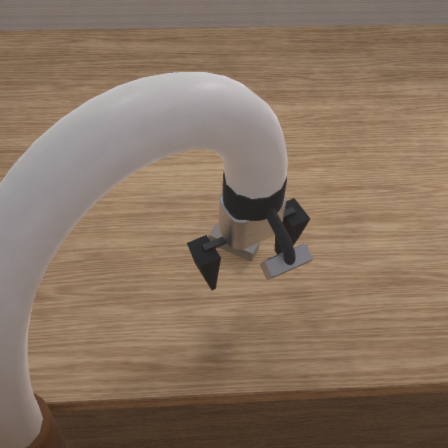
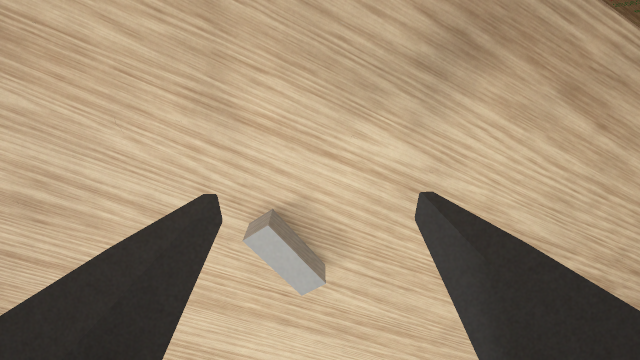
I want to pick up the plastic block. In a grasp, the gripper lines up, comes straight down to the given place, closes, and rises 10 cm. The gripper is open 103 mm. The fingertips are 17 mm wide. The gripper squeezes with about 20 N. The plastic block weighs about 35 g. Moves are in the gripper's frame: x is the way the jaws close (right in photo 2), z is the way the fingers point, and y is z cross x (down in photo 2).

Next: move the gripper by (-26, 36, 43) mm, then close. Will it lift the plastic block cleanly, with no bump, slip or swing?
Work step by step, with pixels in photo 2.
Open fingertips: (213, 215) and (353, 214)
Their height above the table: 14 mm
Way in: clear.
The fingers overlap it by 7 mm from their tips.
They meet a corner or a slope.
That's too steep for friction to hold.
Answer: No
